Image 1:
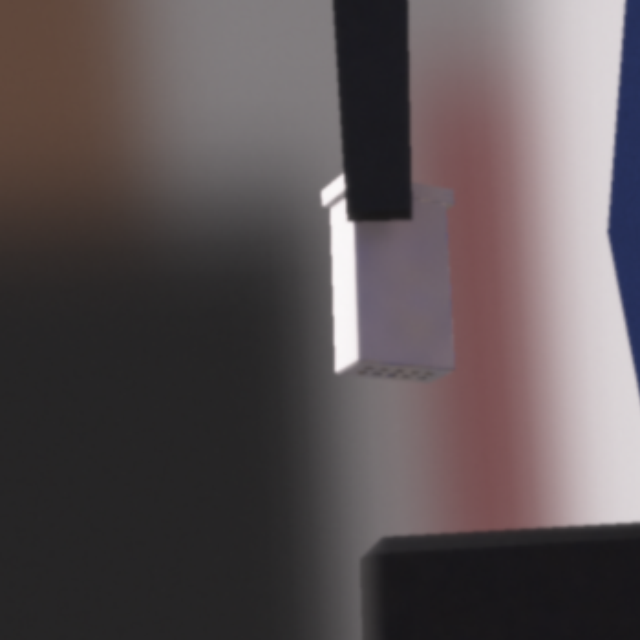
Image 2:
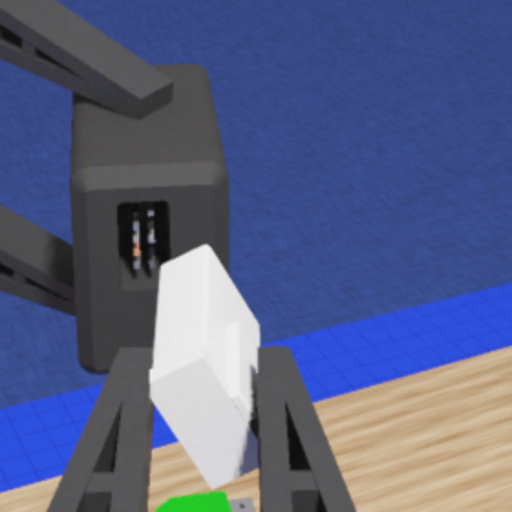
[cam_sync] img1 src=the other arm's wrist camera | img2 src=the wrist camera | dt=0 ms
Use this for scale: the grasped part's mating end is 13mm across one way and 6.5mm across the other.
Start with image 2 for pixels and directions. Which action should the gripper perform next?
Swing the grasped part's back end 5° right, pivoting on its tip. Roll it 28° clockwise, as seen from its back end. Move the grasped part 7.5 mm left and 5.9 mm away from the camera. Then slide it straight in.
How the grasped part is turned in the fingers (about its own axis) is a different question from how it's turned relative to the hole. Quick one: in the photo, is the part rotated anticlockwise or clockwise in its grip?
It's rotated anticlockwise in its grip.
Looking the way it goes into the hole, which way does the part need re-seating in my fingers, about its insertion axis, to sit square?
Clockwise
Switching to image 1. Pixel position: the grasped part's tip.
(395, 373)
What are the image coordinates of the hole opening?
(463, 547)
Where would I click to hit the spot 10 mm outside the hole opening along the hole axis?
(458, 459)
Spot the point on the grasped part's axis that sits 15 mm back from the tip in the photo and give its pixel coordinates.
(390, 254)
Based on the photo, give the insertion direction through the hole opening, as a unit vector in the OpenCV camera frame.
[0.08, 0.93, -0.35]
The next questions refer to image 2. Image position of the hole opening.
(144, 246)
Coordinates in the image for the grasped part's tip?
(210, 296)
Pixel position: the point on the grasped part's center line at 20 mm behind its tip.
(208, 403)
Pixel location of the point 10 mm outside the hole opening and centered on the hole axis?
(147, 287)
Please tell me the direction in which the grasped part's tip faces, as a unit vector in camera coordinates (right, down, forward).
[-0.01, -0.34, 0.94]
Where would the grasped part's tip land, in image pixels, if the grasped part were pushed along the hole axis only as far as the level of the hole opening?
(196, 200)
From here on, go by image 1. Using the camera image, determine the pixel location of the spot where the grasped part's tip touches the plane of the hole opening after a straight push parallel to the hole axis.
(404, 565)
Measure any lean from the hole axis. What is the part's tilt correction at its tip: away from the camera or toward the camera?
The tip needs 5° toward the camera.
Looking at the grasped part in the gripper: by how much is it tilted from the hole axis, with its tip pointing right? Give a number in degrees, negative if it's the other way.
0
